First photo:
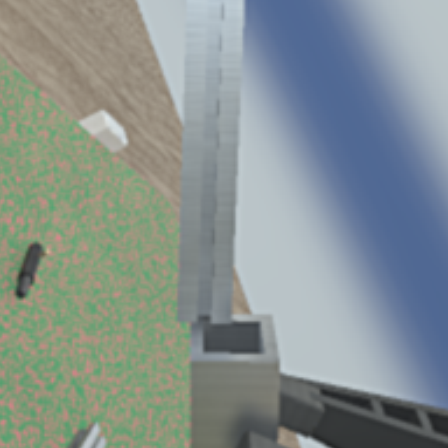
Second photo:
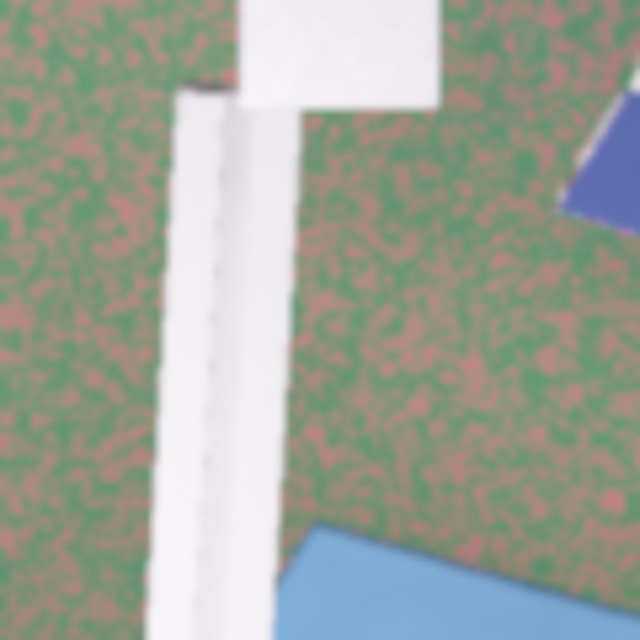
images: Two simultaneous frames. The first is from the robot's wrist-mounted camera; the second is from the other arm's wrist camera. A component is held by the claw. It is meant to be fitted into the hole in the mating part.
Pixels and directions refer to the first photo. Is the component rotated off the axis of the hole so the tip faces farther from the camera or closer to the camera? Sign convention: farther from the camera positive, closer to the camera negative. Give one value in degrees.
-3

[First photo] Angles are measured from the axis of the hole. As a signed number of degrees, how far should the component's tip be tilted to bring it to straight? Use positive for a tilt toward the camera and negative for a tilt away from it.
-3°

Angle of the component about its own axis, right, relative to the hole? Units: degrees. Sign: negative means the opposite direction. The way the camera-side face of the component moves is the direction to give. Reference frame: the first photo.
0

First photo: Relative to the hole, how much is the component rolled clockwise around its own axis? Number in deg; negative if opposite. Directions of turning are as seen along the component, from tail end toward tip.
0

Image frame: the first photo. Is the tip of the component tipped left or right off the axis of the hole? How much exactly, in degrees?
left, 1°

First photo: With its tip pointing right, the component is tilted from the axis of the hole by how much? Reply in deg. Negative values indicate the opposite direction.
-1

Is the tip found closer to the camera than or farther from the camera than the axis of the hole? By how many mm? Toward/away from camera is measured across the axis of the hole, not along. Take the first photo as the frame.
farther, 7.8 mm

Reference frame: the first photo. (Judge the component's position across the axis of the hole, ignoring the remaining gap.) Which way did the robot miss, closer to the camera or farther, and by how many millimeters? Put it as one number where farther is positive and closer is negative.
+7.8 mm
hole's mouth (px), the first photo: (233, 336)
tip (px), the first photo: (203, 309)
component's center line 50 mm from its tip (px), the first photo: (213, 46)
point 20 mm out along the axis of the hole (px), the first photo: (234, 231)
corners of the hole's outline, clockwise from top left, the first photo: (203, 320), (260, 321), (265, 354), (203, 353)
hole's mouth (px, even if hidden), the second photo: (336, 92)
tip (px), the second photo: (241, 90)
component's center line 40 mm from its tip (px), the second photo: (215, 555)
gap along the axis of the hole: 0.6 mm
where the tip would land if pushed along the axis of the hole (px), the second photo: (241, 83)
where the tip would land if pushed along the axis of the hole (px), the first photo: (203, 312)
